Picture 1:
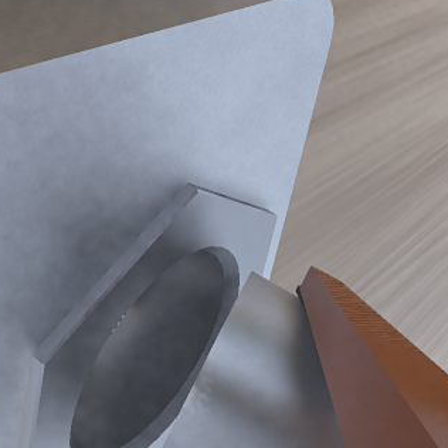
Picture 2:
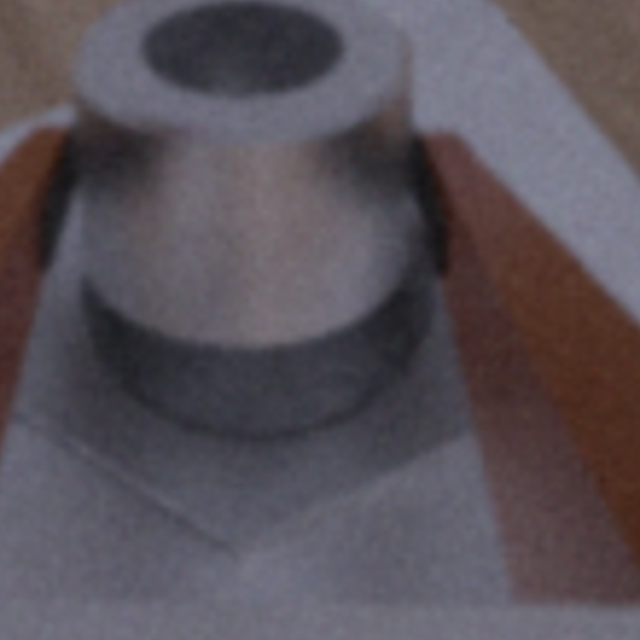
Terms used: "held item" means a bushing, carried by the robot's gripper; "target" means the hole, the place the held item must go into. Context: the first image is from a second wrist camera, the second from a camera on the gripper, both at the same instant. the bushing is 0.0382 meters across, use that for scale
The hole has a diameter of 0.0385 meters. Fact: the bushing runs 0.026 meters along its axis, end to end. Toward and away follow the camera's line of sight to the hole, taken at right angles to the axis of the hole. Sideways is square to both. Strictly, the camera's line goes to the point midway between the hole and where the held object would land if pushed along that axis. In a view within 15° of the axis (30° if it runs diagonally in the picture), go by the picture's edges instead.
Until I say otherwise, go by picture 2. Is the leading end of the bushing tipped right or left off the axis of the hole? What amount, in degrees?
1.3° left

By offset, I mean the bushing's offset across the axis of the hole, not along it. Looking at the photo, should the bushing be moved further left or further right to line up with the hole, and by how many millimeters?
Further right, 1.4 mm

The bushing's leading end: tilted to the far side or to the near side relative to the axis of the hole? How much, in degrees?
21.0° to the near side

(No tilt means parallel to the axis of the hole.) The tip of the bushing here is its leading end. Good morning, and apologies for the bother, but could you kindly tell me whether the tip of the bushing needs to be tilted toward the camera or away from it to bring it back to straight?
Away
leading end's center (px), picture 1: (199, 376)
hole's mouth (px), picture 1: (162, 359)
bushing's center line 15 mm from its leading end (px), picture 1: (281, 426)
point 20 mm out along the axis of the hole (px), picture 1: (257, 435)
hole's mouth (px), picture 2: (257, 278)
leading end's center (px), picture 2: (245, 242)
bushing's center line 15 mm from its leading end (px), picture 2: (243, 133)
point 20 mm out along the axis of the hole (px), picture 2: (254, 180)
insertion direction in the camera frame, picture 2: [0.03, 0.70, 0.72]
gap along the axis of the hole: 7.0 mm
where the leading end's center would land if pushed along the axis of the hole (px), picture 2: (246, 275)
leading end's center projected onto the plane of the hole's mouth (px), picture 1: (167, 351)
